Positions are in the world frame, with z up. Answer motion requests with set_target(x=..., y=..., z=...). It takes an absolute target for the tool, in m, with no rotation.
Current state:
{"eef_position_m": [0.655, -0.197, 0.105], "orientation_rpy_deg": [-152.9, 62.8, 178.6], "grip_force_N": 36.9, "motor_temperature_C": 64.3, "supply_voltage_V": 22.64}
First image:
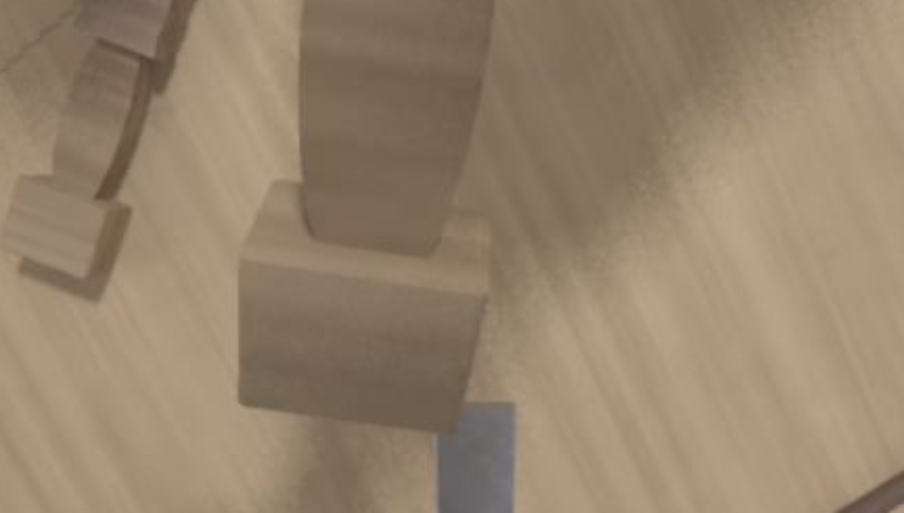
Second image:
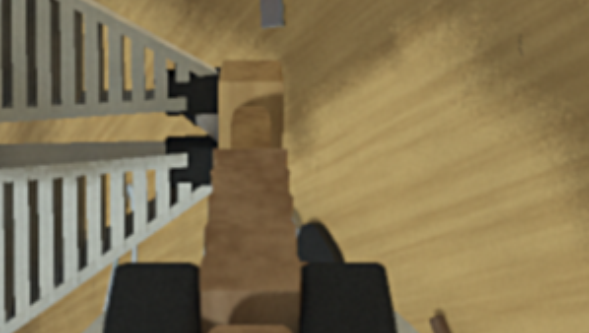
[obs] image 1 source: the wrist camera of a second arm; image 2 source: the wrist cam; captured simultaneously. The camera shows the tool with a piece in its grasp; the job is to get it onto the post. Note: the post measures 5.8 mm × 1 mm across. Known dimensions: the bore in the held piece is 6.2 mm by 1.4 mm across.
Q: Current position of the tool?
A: [0.655, -0.197, 0.105]
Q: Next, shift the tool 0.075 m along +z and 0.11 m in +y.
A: set_target(x=0.655, y=-0.087, z=0.180)
